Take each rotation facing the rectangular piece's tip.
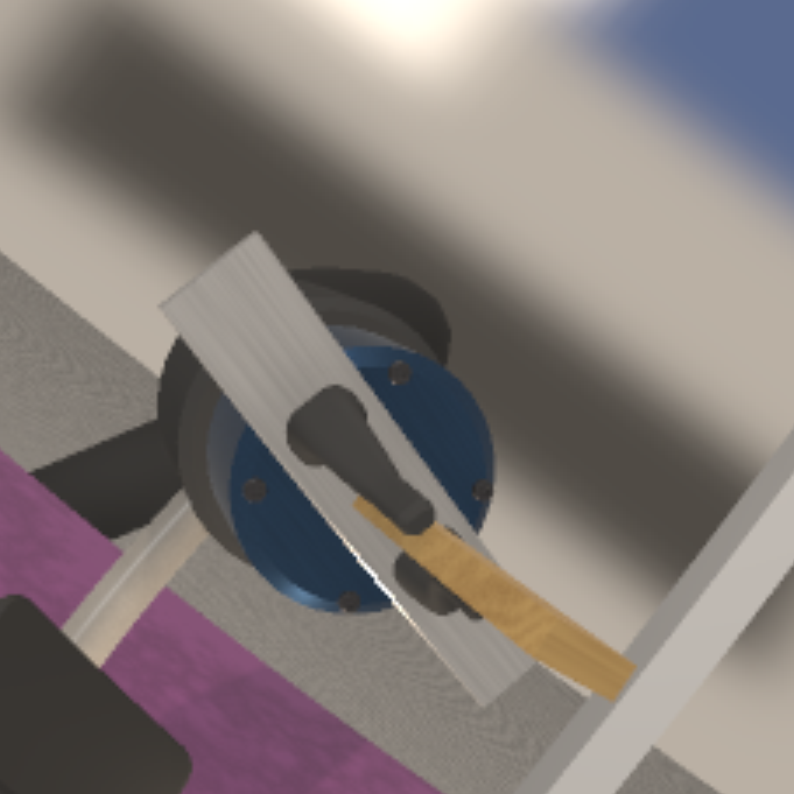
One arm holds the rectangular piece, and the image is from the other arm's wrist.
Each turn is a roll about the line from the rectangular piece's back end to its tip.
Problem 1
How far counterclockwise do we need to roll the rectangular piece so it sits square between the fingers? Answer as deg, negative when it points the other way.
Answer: -18.4
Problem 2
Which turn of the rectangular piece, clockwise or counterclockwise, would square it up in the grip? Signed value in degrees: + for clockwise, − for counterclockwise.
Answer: 18.4
